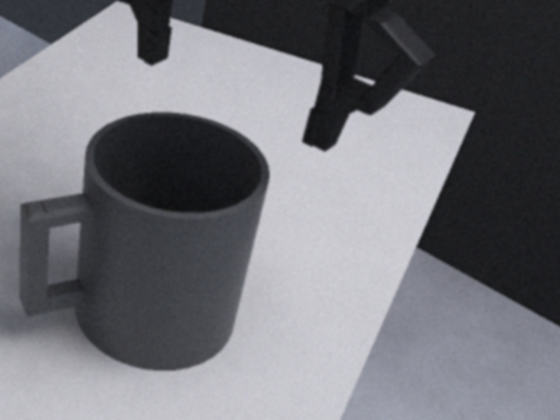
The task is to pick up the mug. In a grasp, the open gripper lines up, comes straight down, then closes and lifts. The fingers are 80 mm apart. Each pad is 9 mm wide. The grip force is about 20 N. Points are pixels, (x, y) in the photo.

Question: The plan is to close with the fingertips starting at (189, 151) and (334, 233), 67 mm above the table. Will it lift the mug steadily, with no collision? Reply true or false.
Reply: false
